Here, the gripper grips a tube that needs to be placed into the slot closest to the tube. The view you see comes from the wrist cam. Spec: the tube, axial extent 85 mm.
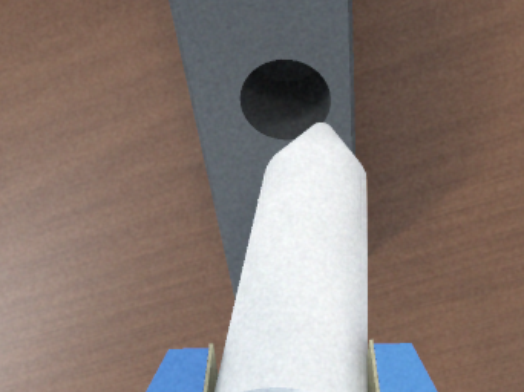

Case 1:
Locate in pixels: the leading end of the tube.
(321, 132)

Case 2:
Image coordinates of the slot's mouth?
(285, 101)

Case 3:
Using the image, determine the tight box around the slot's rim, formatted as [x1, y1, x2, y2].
[240, 59, 330, 139]

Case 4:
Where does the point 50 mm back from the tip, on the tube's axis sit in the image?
(306, 267)

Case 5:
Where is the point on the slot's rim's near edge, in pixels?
(283, 59)

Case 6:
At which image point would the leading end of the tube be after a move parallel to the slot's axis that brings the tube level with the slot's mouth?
(319, 110)

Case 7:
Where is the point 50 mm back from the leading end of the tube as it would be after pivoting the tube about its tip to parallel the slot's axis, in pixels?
(331, 261)

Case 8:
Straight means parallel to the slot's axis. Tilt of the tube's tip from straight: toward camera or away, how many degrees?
Toward, 1.8°

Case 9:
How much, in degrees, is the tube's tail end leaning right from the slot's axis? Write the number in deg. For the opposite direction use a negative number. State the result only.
-6.0

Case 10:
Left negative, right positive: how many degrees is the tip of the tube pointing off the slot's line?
6.0°

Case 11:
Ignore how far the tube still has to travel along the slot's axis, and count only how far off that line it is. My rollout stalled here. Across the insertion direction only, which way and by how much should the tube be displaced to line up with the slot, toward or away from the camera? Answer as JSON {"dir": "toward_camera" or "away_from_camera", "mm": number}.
{"dir": "toward_camera", "mm": 3}
